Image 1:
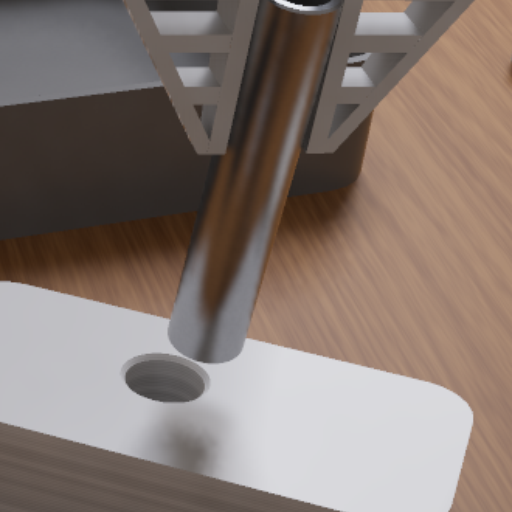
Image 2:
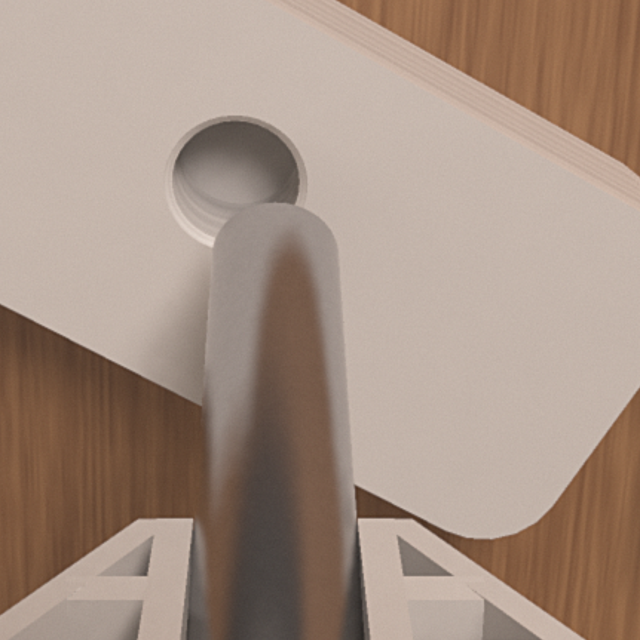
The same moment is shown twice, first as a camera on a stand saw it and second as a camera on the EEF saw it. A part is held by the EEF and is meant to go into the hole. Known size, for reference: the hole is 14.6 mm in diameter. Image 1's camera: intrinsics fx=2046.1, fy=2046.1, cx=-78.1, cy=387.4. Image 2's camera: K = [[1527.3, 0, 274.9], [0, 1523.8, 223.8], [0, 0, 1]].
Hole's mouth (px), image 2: (235, 184)
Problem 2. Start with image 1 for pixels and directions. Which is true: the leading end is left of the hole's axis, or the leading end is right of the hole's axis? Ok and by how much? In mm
5.9 mm right
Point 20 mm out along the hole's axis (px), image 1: (180, 282)
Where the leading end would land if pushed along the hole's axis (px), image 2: (276, 221)
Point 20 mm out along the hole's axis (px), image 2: (228, 248)
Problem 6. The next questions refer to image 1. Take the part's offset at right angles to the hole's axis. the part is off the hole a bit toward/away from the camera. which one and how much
toward, 2.5 mm
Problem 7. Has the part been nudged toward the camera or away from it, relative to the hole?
Toward it
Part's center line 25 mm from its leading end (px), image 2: (275, 399)
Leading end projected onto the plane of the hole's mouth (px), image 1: (196, 390)
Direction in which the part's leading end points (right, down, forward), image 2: [0.00, -0.51, 0.86]
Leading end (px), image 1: (205, 337)
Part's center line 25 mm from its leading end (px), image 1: (235, 228)
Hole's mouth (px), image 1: (165, 377)
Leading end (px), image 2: (275, 257)
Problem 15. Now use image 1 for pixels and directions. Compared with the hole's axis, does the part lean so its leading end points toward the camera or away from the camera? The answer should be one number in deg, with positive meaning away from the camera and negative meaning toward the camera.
10
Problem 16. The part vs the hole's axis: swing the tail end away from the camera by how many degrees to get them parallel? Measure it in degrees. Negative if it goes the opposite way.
10
